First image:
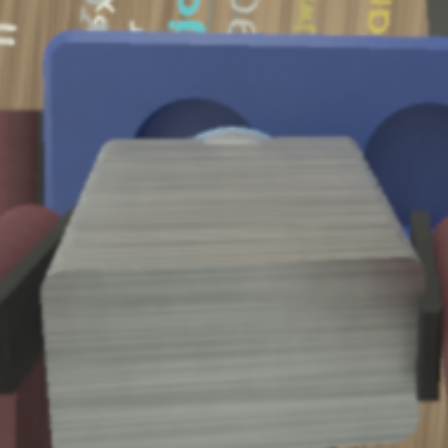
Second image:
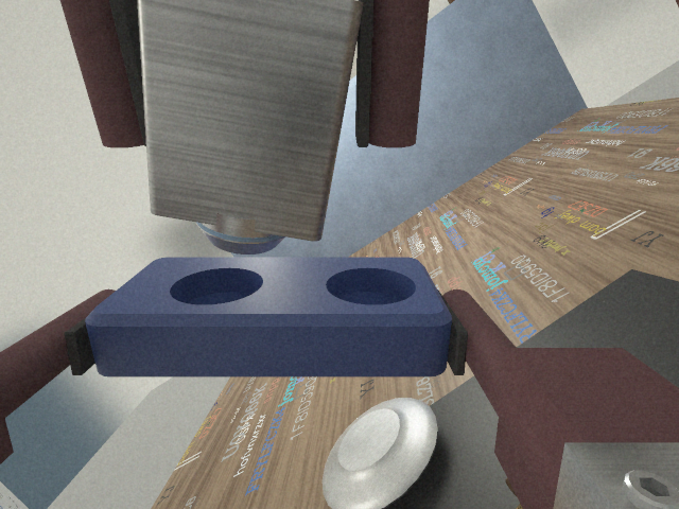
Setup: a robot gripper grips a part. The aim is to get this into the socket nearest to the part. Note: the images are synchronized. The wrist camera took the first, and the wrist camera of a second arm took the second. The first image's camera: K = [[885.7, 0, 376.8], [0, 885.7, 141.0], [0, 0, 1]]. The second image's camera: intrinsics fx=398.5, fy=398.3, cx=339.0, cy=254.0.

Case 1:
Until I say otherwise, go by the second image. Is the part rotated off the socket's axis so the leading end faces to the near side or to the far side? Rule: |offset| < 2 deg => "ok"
Far side

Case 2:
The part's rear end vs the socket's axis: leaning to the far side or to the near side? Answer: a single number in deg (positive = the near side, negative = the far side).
12.7

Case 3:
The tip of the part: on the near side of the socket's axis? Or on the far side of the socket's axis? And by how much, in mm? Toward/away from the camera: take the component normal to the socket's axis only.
Near side, 4.4 mm

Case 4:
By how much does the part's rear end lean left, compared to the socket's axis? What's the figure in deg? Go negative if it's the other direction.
-6.9
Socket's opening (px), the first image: (196,166)
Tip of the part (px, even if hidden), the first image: (232,190)
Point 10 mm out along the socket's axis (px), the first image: (183,173)
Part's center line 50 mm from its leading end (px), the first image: (240,341)
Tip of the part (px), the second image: (244,236)
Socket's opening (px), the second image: (217,284)
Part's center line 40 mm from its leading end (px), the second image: (255,66)
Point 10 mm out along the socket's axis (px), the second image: (213,249)
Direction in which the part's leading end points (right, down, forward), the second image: [-0.18, 0.85, 0.49]
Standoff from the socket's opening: 14.2 mm
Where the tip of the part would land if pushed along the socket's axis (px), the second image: (248,287)
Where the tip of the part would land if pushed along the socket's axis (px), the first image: (245,178)

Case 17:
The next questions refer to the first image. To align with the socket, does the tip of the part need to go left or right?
Left

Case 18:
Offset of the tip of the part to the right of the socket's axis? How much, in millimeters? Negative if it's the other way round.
8.8
